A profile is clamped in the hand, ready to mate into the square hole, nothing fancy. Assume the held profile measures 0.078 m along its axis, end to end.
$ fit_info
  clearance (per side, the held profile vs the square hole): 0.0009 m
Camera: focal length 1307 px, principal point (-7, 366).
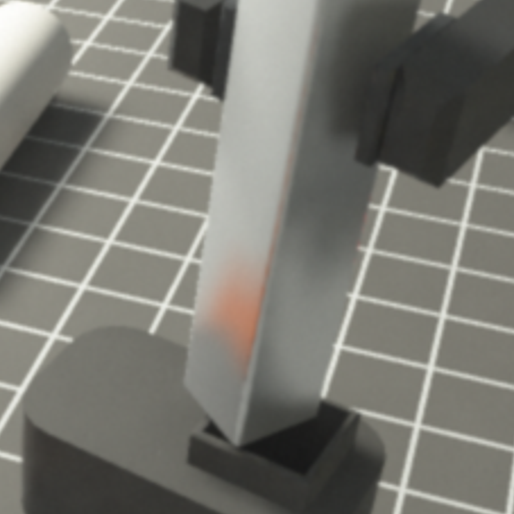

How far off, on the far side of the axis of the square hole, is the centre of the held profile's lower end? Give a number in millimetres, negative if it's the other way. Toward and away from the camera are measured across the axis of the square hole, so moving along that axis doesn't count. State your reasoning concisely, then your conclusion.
Lower end at (250, 397), square hole at (276, 422)
Gap along the axis ≈ 2.5 mm
Pushed straight in, it lands at (248, 409)
Its miss has a component of 6.9 px away from the camera
Scale that way ≈ 4.34 px/mm
Offset = 6.9 / 4.34 = 1.6 mm
So: 1.6
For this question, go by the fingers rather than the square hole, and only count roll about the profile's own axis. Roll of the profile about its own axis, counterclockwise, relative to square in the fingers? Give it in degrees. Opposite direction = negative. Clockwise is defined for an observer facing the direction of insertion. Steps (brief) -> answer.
Across its lower end, its midline runs from (207, 413) to (291, 382)
Square in the fingers, that would run from (221, 425) to (277, 371)
So it's rolled about 23° clockwise
So: -23
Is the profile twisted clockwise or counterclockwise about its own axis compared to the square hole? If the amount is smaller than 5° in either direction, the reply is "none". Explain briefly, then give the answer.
Across its lower end, its midline runs from (207, 413) to (291, 382)
Matched to the square hole, that would run from (226, 428) to (272, 368)
So it's rolled about 29° clockwise
So: clockwise
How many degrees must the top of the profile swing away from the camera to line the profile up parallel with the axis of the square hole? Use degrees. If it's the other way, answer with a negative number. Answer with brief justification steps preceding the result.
Lower end at (250, 397)
50 mm back along its center line: (304, 120)
If it were straight, that would be at (298, 101)
The difference has a component of 16.5 px towards the camera
At about 3.86 px/mm, that's 16.5 / 3.86 = 4.3 mm
Its top leans asin(4.3 / 50) = 5° that way, so its lower end points away from the camera
So: 5
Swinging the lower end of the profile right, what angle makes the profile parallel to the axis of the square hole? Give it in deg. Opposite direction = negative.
1
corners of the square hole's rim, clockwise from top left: (251, 372), (351, 412), (304, 476), (201, 431)
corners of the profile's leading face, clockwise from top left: (181, 381), (263, 351), (320, 414), (235, 447)
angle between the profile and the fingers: 90°
